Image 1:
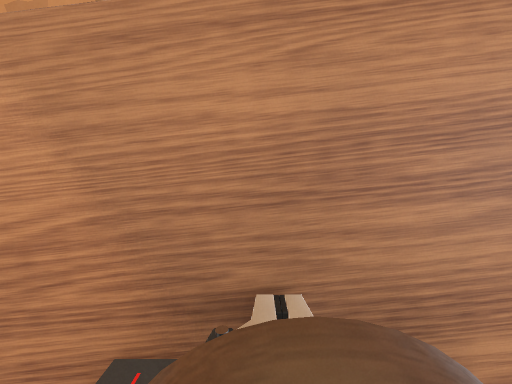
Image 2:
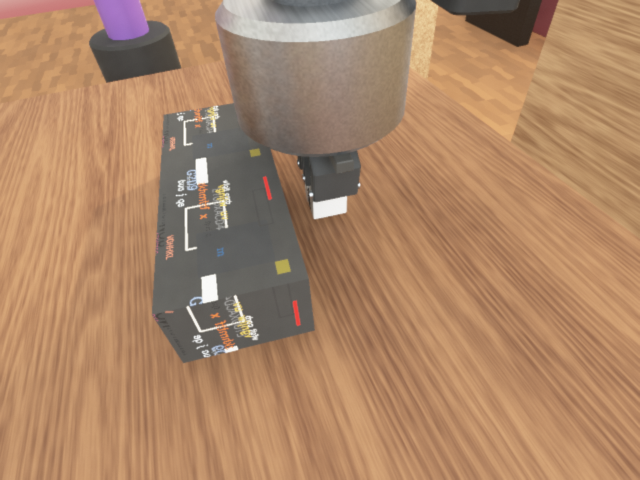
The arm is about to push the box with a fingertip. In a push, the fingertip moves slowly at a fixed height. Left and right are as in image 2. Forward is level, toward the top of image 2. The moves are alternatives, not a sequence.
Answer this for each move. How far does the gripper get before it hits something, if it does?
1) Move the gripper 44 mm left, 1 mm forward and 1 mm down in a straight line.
About 15 mm
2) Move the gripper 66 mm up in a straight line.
All the way
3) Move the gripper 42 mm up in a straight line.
All the way
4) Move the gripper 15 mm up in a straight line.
All the way
